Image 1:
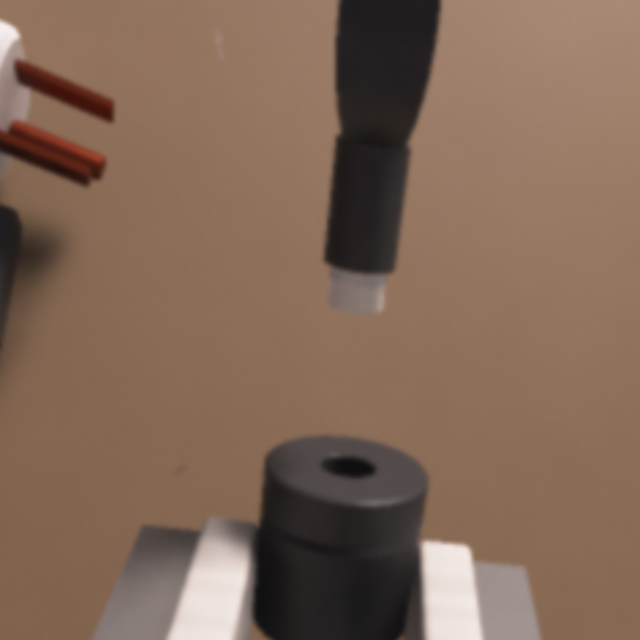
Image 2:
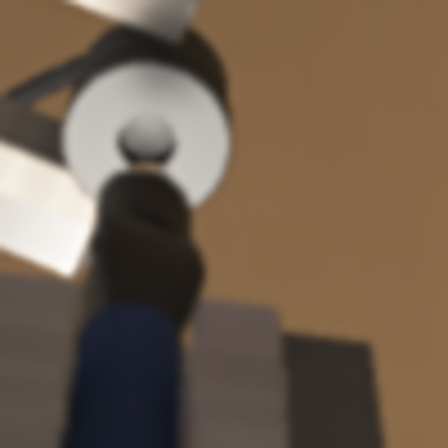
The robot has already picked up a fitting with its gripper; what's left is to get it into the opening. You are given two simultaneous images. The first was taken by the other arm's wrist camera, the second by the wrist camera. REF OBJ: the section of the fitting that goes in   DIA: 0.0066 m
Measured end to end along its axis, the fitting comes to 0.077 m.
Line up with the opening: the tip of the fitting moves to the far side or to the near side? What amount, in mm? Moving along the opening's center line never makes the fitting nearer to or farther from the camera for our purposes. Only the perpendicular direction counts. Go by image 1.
near side, 0.1 mm

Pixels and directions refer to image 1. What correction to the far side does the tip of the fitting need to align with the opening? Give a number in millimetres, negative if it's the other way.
-0.1
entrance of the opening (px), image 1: [348, 466]
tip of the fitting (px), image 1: [354, 307]
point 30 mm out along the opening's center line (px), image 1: [377, 227]
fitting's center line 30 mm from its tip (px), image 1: [387, 27]
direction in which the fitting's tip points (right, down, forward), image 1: [-0.16, 0.89, 0.43]
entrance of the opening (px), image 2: [146, 143]
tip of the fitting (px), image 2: [146, 189]
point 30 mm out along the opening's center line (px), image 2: [137, 232]
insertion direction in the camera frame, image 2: [-0.06, -0.39, 0.92]
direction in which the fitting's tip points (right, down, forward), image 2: [-0.06, -0.39, 0.92]
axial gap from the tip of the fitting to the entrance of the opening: 20.5 mm
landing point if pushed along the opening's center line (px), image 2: [152, 133]
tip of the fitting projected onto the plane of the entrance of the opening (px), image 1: [335, 464]
